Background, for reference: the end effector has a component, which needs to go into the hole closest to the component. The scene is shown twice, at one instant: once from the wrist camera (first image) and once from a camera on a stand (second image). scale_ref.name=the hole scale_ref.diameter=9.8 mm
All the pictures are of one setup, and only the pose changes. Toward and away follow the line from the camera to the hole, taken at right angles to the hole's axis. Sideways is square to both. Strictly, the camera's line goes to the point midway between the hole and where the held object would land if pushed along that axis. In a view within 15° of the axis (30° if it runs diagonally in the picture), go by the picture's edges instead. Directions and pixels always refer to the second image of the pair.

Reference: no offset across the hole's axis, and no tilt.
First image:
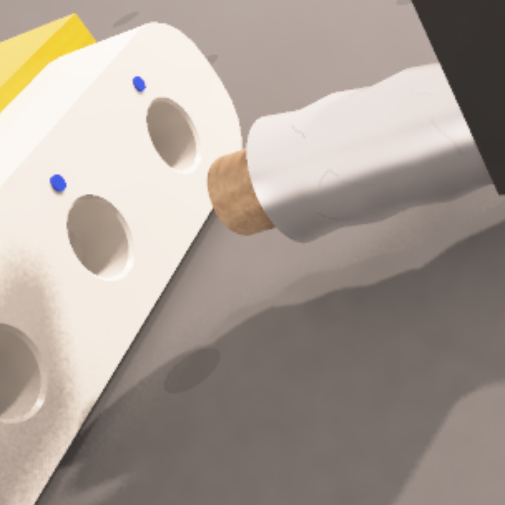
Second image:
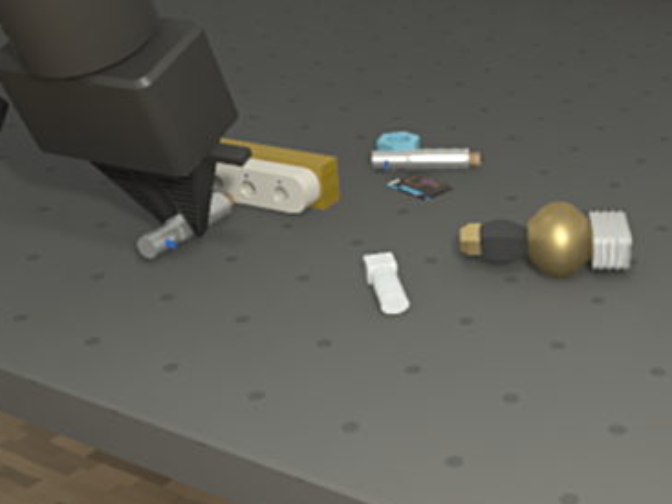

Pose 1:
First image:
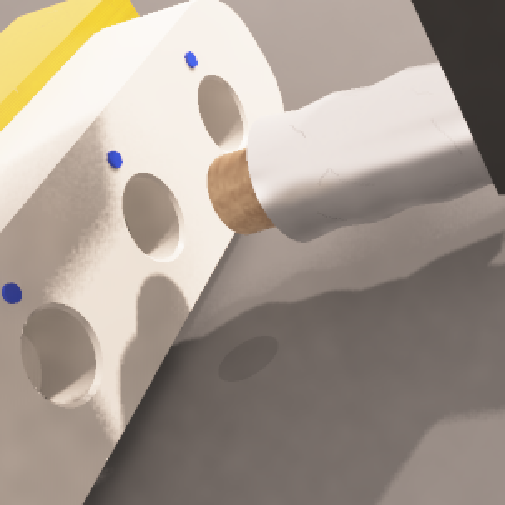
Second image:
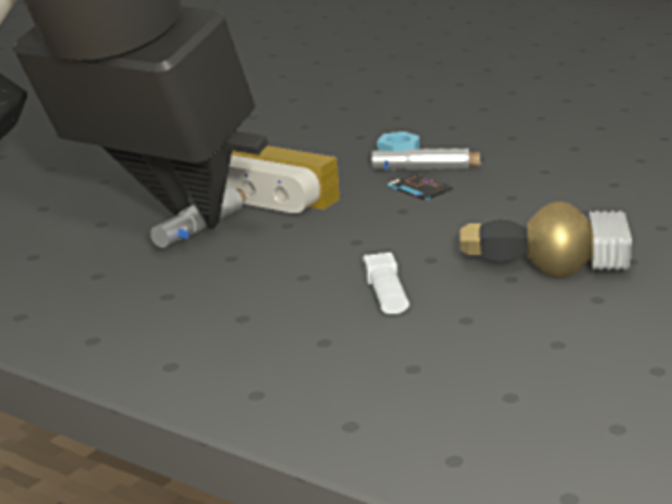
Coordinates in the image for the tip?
(240,195)
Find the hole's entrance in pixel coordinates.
(248,188)
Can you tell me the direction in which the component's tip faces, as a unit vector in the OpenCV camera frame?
[0.40, -0.36, 0.84]

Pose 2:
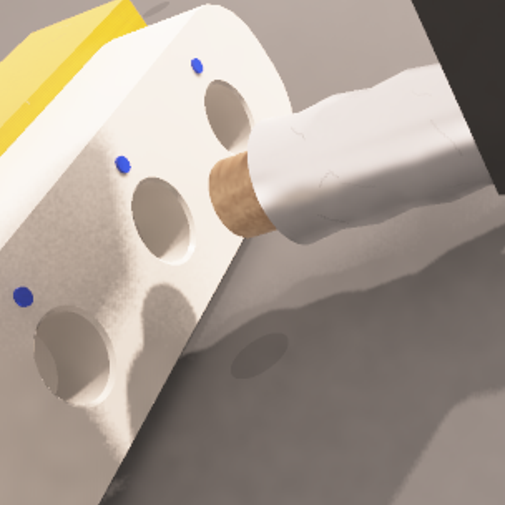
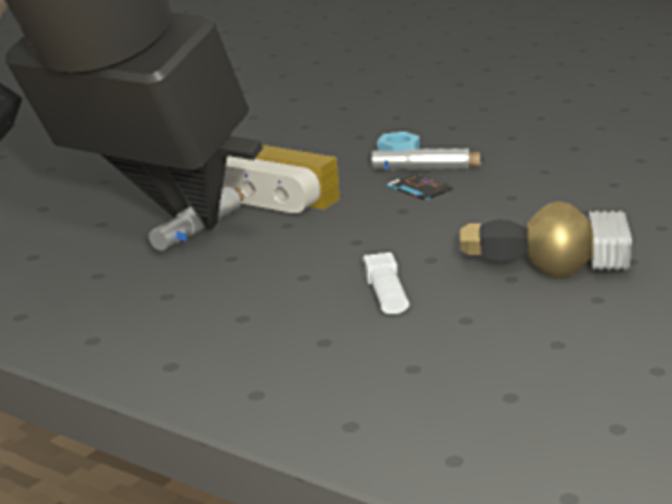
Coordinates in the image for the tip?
(237,194)
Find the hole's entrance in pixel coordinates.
(248,188)
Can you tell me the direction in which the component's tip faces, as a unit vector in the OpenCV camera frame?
[0.40, -0.39, 0.83]

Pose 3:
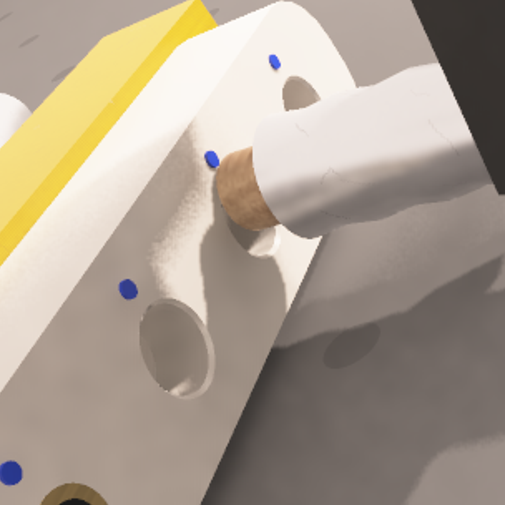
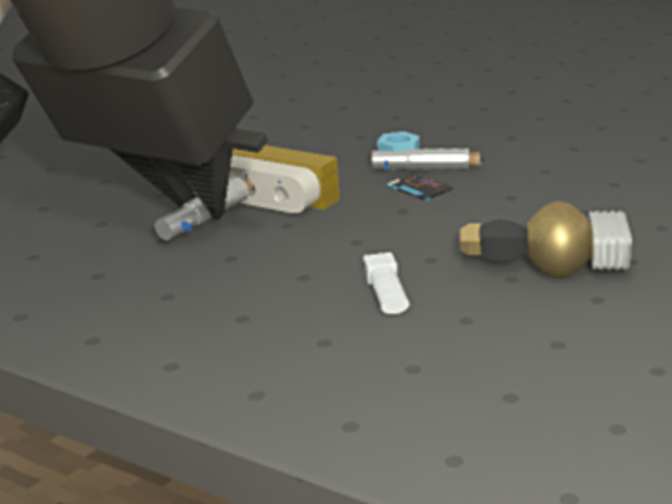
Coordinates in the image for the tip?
(247,184)
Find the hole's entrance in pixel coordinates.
(248,188)
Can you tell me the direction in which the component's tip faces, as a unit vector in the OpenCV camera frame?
[0.46, -0.40, 0.79]

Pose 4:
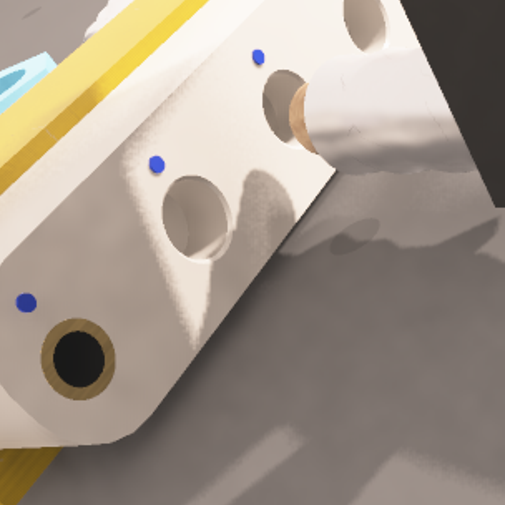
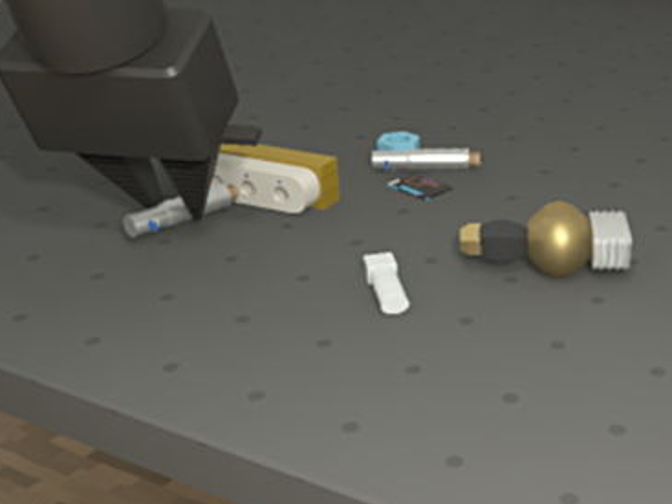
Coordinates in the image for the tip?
(233,191)
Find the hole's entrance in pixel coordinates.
(248,188)
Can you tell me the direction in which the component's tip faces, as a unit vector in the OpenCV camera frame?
[0.63, -0.31, 0.71]
